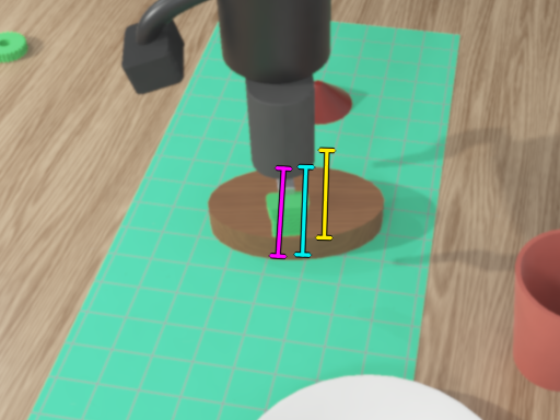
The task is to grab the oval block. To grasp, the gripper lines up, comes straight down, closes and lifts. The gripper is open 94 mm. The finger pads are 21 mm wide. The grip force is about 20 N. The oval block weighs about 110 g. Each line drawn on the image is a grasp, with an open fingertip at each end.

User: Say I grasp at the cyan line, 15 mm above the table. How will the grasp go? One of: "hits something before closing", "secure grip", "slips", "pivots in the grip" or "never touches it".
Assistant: secure grip
